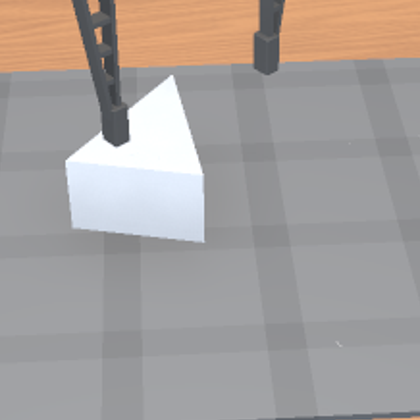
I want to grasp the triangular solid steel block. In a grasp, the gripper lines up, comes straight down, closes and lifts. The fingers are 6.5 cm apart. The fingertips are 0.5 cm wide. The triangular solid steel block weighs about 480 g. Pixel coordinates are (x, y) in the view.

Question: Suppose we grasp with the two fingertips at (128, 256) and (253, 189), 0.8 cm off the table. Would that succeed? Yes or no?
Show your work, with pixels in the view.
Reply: Way in: clear.
The fingers overlap it by 2.5 cm from their tips.
They meet a corner or a slope.
That's too steep for friction to hold.
Answer: No
